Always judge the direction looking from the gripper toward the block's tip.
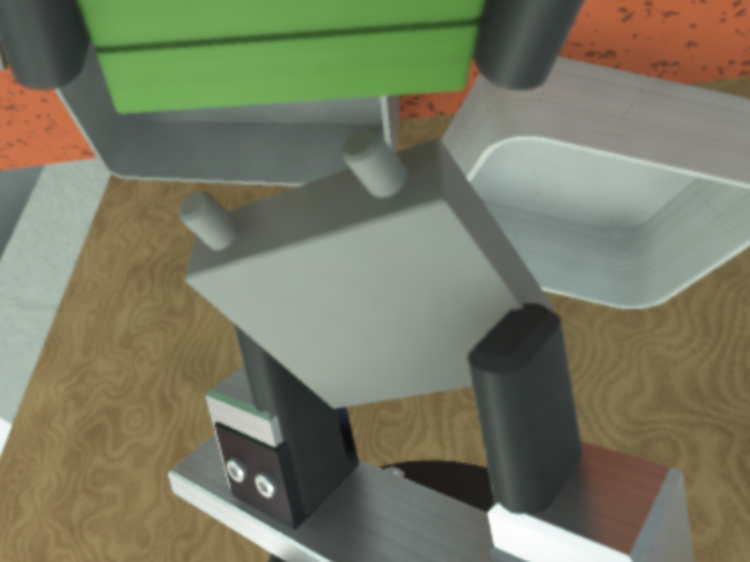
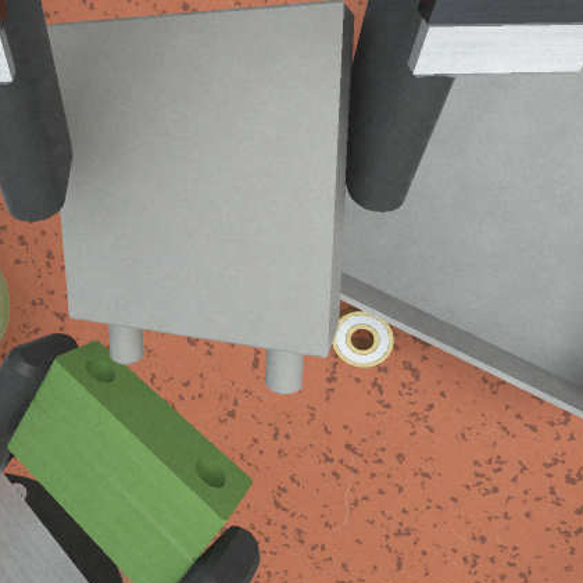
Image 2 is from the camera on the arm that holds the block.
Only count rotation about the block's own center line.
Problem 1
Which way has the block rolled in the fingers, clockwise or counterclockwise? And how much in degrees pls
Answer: 24° clockwise
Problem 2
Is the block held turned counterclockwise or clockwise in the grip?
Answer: Clockwise
